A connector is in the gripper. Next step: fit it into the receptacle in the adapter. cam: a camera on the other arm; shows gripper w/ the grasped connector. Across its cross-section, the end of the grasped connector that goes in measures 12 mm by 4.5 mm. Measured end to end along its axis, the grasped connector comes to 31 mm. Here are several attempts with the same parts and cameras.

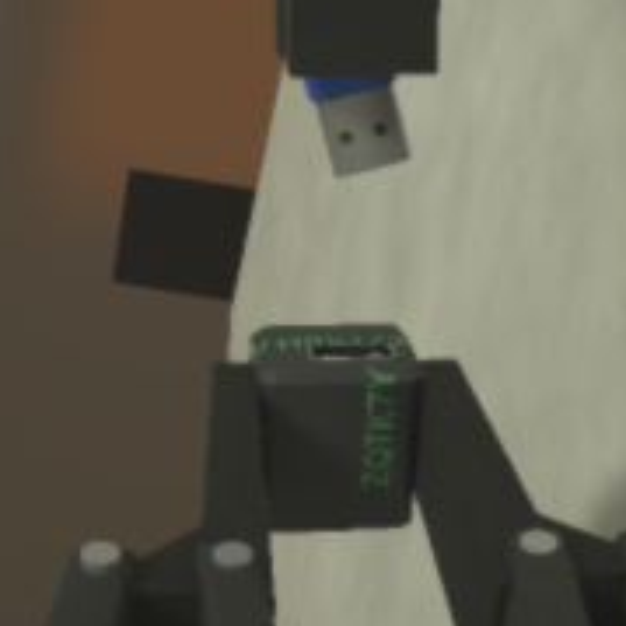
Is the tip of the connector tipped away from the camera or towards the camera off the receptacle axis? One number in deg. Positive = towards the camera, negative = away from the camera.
3
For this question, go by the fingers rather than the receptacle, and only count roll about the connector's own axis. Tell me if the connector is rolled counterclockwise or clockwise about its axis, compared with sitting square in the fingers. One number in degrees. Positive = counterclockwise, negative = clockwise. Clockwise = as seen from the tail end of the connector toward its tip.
-15
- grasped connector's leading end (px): [374, 166]
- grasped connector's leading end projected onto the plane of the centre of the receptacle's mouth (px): [366, 339]
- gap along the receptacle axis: 28.6 mm

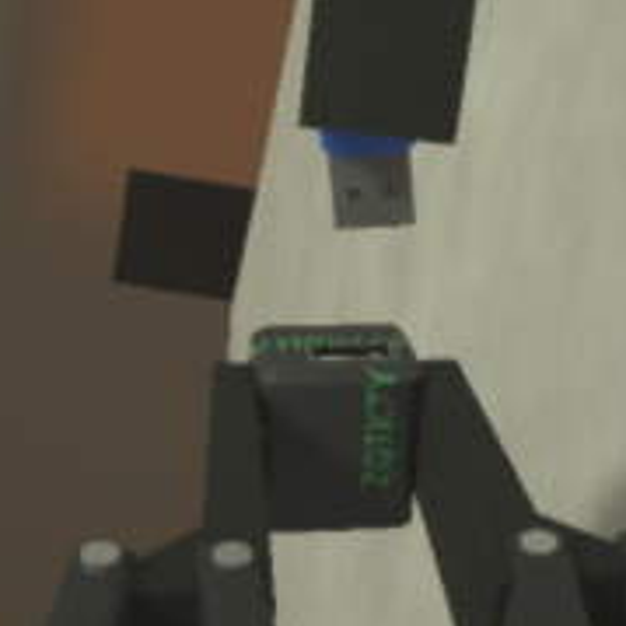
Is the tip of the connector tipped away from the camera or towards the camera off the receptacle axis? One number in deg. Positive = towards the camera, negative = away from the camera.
-7
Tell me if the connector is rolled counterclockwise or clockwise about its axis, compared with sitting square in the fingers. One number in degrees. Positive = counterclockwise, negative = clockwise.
-5
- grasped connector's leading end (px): [375, 222]
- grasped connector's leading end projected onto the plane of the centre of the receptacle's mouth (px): [369, 358]
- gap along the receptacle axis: 22.0 mm

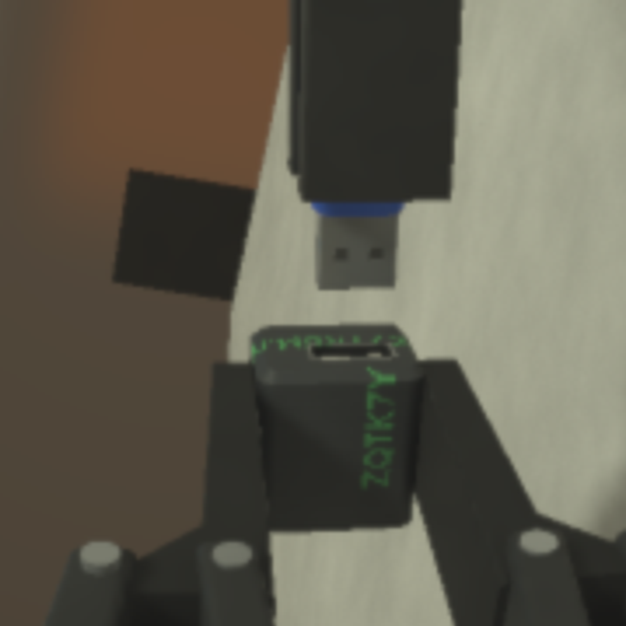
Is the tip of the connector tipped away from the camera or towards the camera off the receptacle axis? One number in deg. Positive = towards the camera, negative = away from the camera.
0
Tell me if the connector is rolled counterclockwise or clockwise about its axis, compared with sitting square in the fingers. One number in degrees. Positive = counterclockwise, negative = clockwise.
0
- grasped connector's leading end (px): [354, 284]
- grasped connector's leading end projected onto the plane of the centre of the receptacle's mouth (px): [351, 351]
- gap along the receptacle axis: 11.2 mm

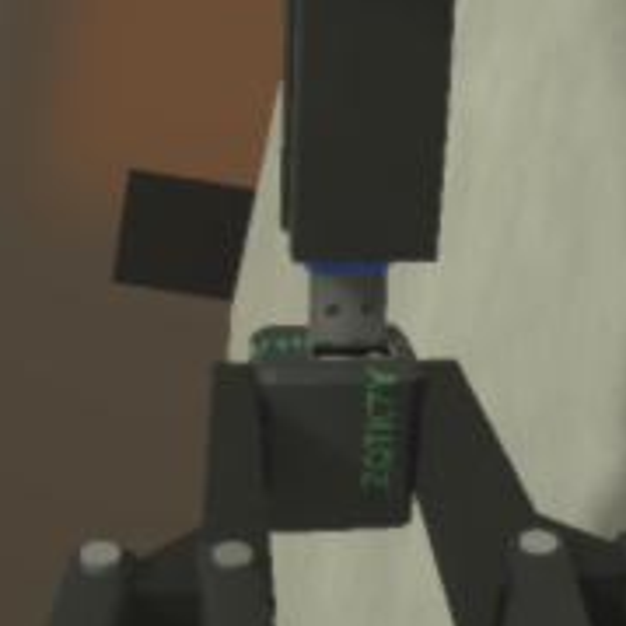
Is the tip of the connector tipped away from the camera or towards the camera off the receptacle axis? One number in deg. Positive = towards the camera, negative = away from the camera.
-1
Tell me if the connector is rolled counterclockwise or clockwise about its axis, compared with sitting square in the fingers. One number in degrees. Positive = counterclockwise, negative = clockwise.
0
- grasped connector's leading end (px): [346, 337]
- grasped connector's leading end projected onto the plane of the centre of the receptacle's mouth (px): [346, 345]
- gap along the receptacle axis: 1.4 mm

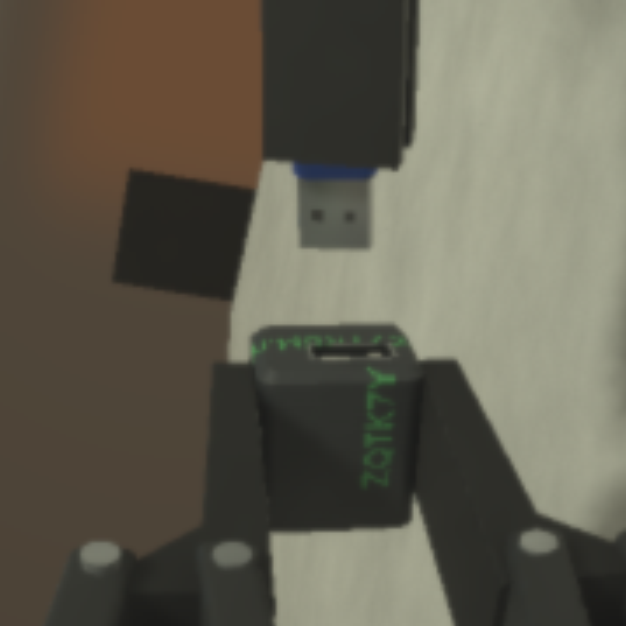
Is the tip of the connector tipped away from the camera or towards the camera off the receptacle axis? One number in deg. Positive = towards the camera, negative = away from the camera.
2
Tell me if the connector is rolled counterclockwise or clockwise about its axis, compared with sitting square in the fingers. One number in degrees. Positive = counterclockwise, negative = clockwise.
0
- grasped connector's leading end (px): [336, 246]
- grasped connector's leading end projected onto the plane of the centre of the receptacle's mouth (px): [334, 314]
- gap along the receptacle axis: 12.2 mm

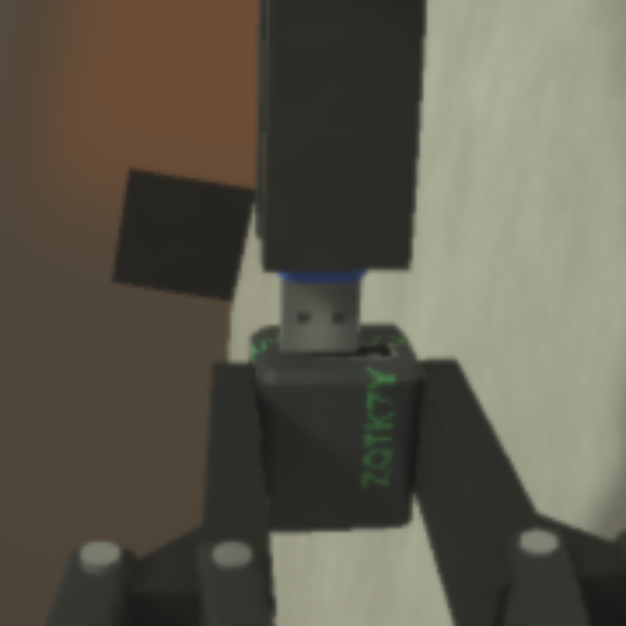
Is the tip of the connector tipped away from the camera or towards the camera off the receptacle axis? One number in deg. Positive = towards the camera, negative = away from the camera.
0
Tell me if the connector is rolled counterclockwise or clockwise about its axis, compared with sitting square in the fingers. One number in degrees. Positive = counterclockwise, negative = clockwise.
0
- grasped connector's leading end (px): [318, 346]
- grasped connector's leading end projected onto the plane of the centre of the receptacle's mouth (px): [317, 351]
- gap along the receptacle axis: 0.9 mm

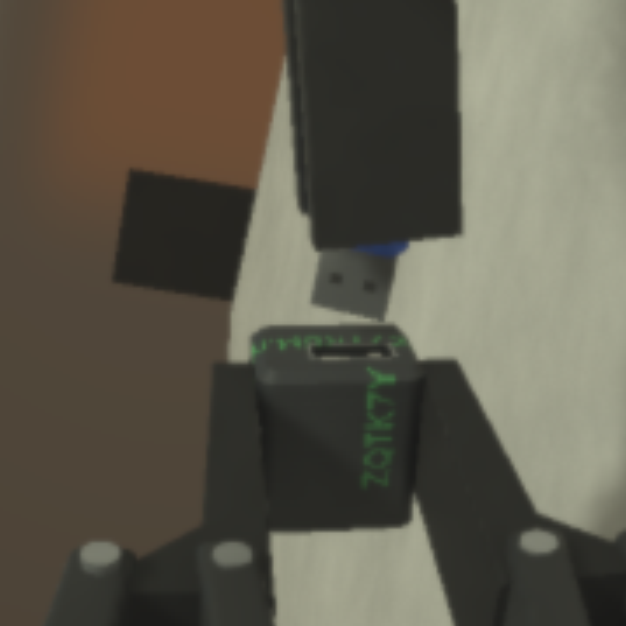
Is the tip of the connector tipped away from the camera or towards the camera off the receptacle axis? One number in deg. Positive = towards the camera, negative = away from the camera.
-9
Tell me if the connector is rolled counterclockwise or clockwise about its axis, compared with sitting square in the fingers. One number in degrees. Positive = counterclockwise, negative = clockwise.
-17
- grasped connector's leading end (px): [348, 307]
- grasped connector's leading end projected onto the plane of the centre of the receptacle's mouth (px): [347, 341]
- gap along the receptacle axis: 5.9 mm
